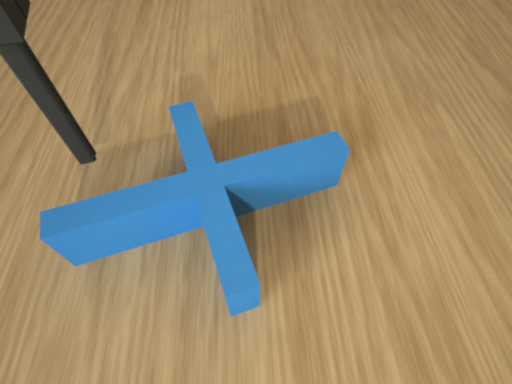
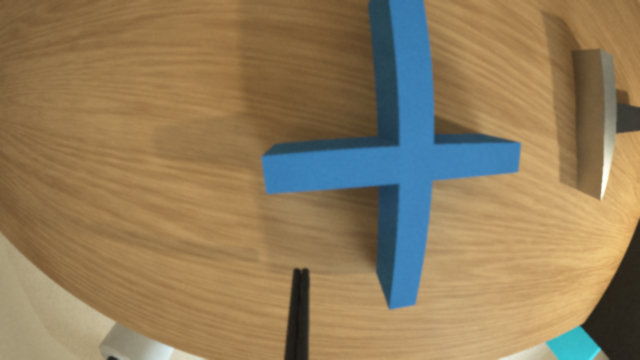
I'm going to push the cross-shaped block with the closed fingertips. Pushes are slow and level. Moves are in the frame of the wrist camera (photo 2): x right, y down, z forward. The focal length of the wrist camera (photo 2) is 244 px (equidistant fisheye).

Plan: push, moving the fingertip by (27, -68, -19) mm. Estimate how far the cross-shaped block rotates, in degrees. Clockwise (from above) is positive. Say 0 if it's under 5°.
15

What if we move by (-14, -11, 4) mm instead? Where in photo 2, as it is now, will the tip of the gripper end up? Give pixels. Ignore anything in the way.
(277, 251)

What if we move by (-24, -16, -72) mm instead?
(196, 308)

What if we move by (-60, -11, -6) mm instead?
(193, 252)
